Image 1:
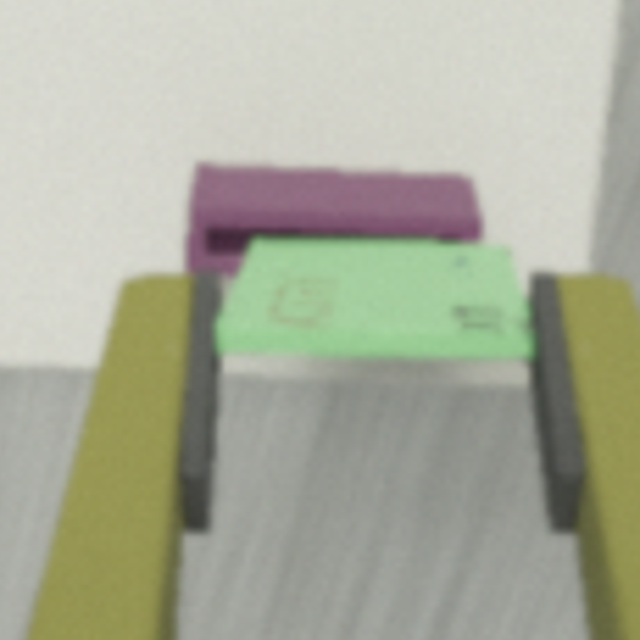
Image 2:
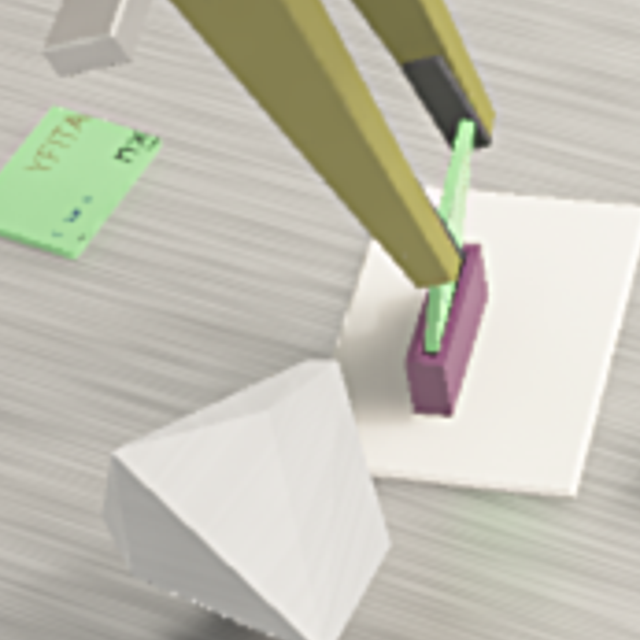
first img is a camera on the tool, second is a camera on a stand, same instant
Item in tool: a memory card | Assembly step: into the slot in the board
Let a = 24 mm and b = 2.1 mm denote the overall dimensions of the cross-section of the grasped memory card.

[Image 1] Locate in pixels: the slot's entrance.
(333, 247)

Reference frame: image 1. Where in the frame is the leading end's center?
(382, 253)

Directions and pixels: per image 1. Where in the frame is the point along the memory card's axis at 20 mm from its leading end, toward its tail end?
(376, 304)

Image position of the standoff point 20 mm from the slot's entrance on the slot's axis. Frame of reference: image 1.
(335, 331)

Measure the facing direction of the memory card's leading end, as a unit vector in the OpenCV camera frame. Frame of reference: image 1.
[0.06, -0.24, 0.97]

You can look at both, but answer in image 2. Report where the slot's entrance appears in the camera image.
(443, 301)

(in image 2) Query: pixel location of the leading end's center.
(443, 302)

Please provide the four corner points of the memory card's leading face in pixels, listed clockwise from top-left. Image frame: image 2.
(450, 253), (462, 255), (436, 352), (424, 350)

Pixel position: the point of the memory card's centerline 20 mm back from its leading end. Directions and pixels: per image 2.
(450, 220)

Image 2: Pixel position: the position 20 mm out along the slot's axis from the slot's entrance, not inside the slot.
(430, 222)

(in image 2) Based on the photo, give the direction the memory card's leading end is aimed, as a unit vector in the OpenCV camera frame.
[-0.07, 0.74, 0.67]

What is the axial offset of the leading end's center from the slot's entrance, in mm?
4.9 mm

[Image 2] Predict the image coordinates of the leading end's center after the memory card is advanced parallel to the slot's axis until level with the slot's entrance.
(446, 321)

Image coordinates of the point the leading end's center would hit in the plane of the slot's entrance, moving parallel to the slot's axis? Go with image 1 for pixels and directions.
(380, 234)

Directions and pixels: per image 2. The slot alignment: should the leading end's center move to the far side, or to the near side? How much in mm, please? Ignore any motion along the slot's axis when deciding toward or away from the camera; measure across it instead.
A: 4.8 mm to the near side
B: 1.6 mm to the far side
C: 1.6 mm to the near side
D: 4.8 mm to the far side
D

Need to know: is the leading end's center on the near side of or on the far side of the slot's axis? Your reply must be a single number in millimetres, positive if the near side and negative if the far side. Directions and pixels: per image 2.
4.8

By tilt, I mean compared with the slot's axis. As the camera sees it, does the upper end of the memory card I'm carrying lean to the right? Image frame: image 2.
Yes

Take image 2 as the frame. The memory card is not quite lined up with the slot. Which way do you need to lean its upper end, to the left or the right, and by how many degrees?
To the left, 10°

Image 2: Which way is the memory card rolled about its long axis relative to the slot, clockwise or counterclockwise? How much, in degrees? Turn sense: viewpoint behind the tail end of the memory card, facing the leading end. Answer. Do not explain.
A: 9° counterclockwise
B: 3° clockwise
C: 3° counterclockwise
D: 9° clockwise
C
